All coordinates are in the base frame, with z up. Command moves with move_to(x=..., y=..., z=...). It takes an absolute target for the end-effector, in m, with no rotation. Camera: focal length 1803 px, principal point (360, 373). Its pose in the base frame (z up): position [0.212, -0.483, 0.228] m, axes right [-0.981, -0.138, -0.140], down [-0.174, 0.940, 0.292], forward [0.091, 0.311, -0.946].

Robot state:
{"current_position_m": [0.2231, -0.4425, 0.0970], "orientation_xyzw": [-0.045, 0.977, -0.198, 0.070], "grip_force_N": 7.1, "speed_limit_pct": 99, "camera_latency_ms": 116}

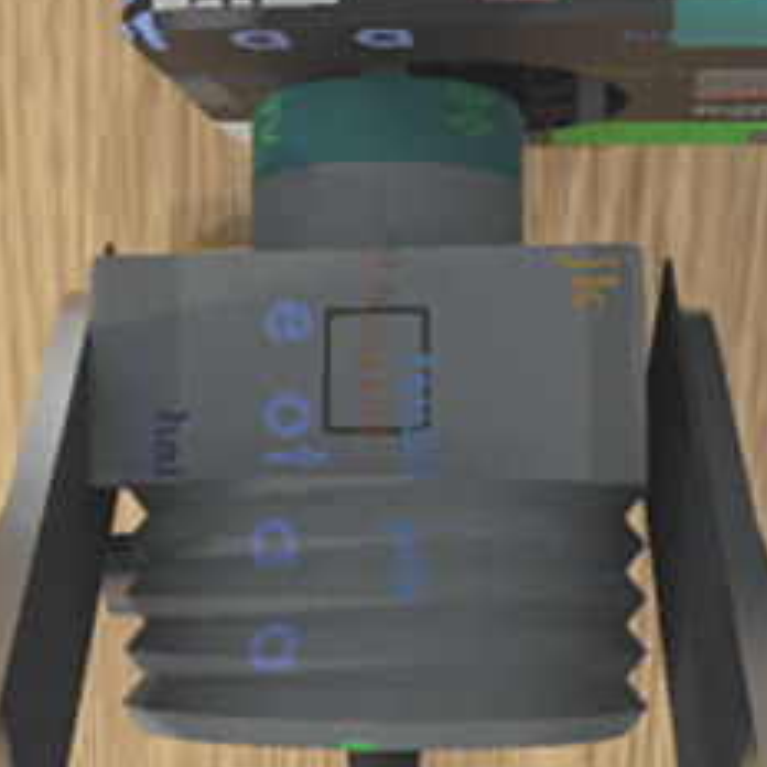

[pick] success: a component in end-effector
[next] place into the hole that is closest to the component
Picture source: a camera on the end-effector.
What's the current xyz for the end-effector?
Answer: [0.2231, -0.4425, 0.0970]
